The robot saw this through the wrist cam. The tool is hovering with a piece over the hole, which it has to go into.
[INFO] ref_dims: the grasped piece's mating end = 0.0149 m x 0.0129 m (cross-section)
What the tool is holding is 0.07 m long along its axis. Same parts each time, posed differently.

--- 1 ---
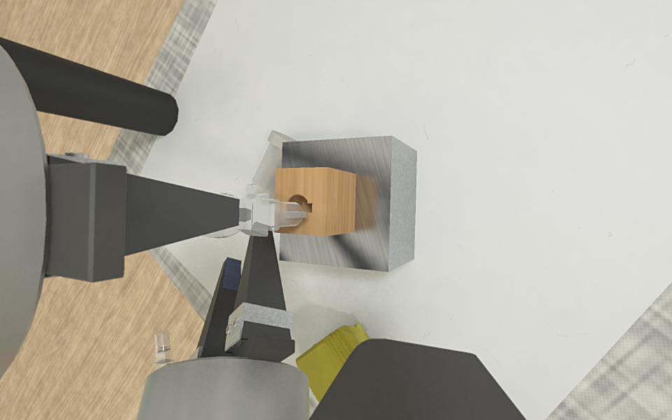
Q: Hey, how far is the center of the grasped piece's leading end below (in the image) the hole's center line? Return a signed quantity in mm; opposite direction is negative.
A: 4
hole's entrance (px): (297, 207)
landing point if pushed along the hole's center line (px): (301, 214)

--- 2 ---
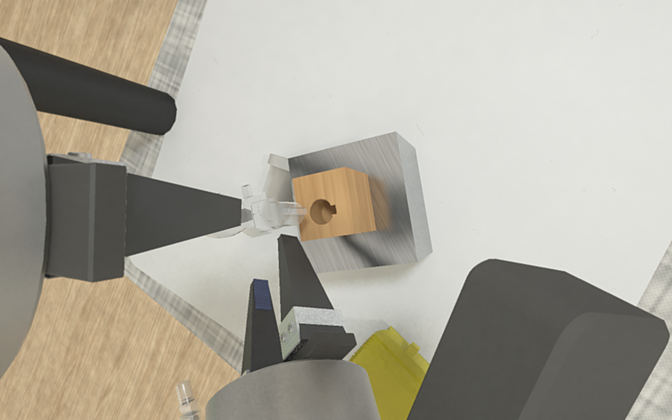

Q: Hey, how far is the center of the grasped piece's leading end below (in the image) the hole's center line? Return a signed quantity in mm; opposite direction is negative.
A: 1
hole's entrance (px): (320, 212)
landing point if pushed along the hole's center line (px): (307, 214)

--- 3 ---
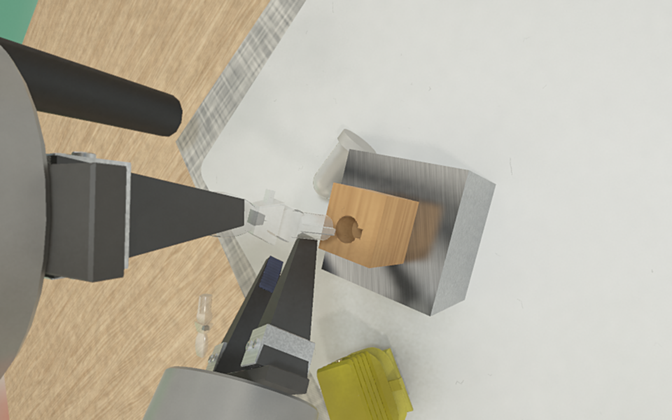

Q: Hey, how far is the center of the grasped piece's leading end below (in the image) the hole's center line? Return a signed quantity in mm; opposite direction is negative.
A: -1
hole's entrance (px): (346, 229)
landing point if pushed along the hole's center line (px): (339, 228)

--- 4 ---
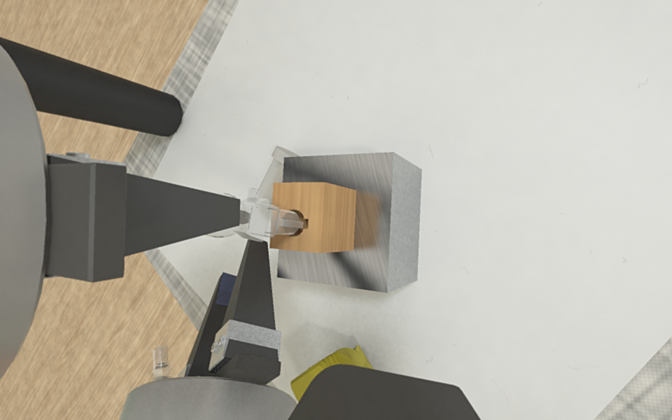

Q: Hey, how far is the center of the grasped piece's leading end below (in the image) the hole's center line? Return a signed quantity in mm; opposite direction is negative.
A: 0
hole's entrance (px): (293, 223)
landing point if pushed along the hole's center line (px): (293, 223)

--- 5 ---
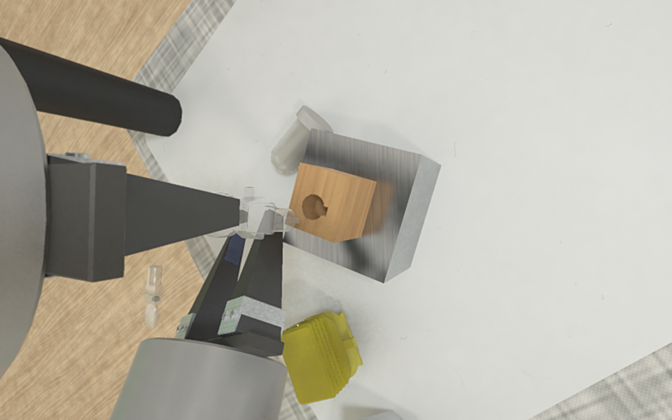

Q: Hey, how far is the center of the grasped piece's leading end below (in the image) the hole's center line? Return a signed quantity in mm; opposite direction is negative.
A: 7
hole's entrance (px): (312, 207)
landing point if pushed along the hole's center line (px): (299, 219)
